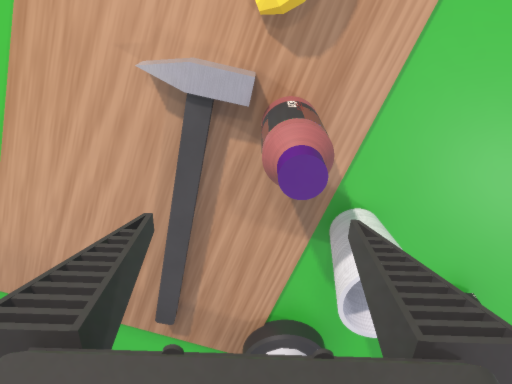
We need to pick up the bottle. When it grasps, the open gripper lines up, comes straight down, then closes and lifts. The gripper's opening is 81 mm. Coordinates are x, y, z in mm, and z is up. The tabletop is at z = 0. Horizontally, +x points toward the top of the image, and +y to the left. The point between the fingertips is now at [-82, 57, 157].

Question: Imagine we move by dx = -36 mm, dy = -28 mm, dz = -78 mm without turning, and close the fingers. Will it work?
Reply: No.

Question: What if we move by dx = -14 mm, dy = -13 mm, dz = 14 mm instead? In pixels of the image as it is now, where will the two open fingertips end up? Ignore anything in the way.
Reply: [181, 271] and [385, 277]

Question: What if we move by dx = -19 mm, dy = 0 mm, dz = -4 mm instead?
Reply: [161, 254] and [342, 260]
